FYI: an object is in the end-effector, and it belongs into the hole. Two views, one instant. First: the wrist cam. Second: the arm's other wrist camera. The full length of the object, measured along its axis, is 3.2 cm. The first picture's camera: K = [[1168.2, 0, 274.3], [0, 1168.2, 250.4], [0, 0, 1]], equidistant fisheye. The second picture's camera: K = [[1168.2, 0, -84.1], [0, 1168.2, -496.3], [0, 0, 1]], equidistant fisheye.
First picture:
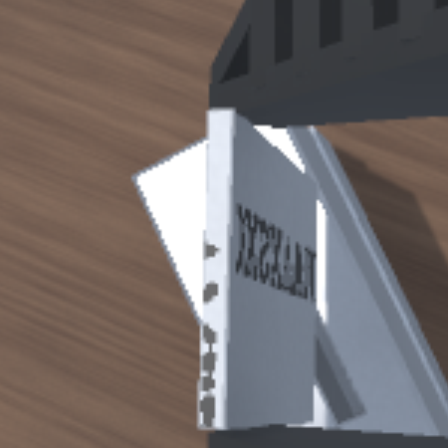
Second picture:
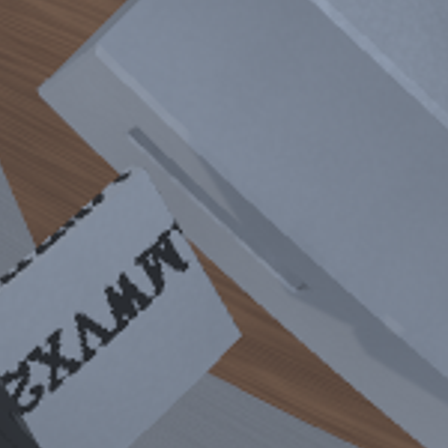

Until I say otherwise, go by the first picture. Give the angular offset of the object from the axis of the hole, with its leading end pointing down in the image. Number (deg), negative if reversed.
4
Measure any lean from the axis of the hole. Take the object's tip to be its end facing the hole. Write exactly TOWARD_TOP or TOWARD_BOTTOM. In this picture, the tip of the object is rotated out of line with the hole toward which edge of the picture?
TOWARD_BOTTOM
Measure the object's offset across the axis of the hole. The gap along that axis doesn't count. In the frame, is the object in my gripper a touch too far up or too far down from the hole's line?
up
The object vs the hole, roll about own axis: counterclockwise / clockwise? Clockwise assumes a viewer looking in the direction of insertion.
clockwise
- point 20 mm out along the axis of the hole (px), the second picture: (86, 359)
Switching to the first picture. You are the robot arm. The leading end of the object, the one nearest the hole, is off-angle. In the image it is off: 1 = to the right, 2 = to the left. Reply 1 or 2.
1
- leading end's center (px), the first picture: (306, 302)
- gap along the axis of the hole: 5.9 mm
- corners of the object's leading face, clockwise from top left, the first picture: (298, 185), (318, 184), (313, 422), (293, 422)
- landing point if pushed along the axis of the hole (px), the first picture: (316, 303)
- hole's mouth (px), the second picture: (218, 214)
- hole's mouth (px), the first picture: (300, 311)
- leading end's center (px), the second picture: (189, 253)
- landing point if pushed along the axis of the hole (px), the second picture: (226, 211)
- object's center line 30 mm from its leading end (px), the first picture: (222, 269)
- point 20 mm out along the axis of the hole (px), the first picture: (259, 309)
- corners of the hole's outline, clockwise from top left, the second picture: (126, 135), (137, 129), (309, 289), (294, 292)
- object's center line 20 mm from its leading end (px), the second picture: (38, 392)
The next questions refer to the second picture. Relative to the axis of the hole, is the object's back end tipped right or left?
left
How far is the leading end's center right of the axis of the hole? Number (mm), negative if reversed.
0.5
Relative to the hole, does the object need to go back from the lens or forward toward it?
Back from the lens, 1.9 mm.
